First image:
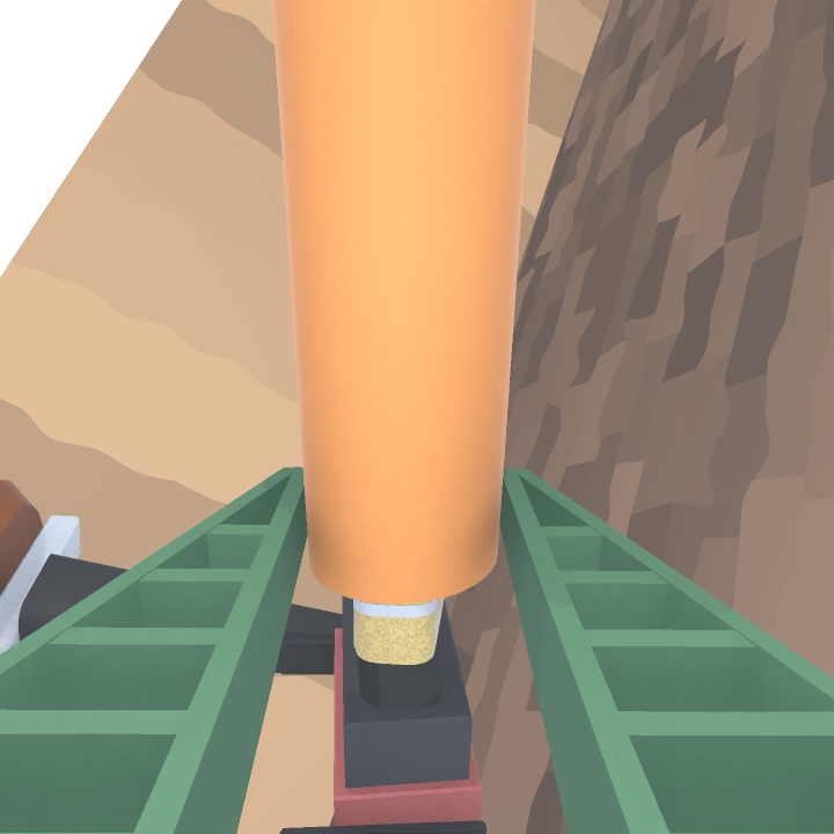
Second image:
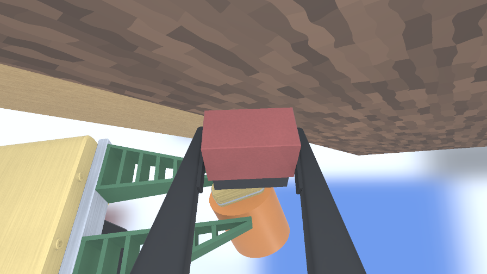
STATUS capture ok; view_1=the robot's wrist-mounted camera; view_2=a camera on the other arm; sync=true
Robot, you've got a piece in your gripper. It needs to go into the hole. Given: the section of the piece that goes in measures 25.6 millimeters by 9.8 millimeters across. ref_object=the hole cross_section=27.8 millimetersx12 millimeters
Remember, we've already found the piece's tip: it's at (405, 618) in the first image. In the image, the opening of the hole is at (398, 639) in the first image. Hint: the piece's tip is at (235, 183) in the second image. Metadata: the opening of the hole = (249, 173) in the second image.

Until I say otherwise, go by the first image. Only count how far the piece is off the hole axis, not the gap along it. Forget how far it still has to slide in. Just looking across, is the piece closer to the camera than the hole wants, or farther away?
closer
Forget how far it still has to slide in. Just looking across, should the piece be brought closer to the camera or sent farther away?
farther away
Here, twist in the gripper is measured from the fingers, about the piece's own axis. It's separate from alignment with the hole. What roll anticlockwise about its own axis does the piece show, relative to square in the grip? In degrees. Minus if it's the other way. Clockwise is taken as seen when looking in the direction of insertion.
-7
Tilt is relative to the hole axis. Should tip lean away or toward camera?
away
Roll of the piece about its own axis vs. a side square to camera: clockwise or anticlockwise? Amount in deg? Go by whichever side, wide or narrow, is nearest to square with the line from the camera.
7 degrees clockwise
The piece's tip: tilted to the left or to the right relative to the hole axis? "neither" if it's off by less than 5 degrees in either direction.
neither
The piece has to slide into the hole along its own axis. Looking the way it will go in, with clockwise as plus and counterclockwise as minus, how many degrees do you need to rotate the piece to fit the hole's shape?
-12°
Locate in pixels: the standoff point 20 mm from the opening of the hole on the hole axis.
(399, 519)
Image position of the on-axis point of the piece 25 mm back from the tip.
(405, 433)
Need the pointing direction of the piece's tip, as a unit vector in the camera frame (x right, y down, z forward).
[0.00, 0.98, 0.18]
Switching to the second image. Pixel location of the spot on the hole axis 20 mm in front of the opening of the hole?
(249, 193)
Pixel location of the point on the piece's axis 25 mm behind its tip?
(246, 204)
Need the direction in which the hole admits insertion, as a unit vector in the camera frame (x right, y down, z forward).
[-0.01, -0.66, -0.75]
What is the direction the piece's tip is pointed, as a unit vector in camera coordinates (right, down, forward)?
[-0.21, -0.63, -0.75]
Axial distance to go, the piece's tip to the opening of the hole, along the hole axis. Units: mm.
9.0 mm
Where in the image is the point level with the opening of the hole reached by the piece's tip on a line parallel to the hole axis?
(234, 173)
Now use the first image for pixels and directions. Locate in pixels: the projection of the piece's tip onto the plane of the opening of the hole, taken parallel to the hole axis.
(404, 672)
